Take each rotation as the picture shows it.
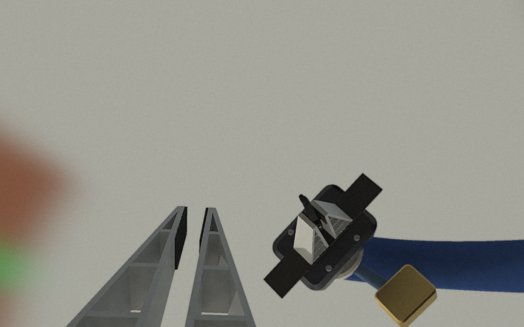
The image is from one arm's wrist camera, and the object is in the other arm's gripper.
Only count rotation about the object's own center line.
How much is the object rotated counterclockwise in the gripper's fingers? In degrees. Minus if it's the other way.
-23
